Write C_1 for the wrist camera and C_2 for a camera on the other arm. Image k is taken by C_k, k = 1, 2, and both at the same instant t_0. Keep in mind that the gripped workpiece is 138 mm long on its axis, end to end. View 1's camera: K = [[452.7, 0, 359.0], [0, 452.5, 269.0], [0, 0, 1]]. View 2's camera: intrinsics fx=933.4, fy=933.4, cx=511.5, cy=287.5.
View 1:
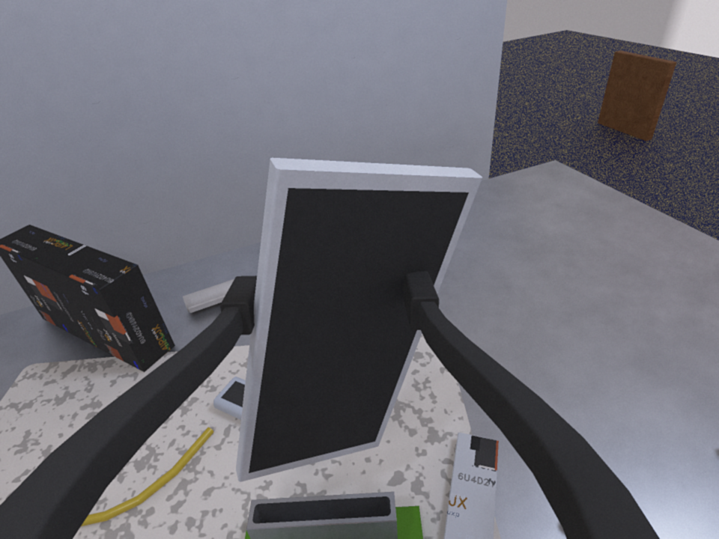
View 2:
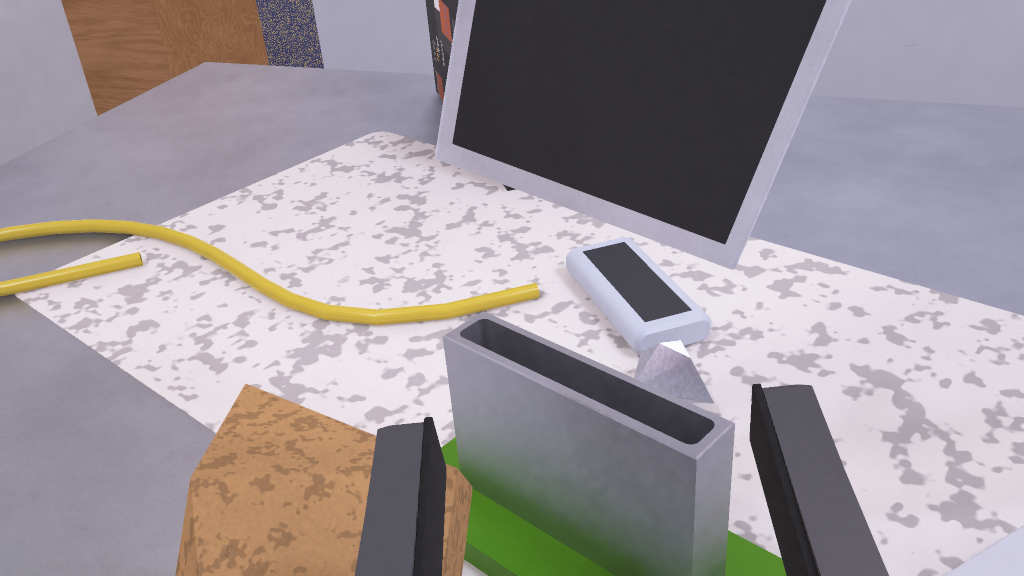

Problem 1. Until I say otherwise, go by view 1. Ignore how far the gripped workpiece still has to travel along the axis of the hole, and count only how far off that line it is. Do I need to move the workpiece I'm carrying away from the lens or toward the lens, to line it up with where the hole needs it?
I need to move it toward the lens.
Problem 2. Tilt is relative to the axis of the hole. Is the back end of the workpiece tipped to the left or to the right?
right
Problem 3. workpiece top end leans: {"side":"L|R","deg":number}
{"side":"R","deg":17}
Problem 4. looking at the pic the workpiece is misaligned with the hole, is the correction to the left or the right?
to the left
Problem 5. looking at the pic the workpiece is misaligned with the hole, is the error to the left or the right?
to the right
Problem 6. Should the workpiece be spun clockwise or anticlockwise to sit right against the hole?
clockwise
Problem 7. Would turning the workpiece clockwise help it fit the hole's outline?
Yes.
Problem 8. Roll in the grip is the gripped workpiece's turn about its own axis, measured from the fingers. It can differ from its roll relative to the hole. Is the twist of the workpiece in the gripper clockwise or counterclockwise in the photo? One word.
counterclockwise
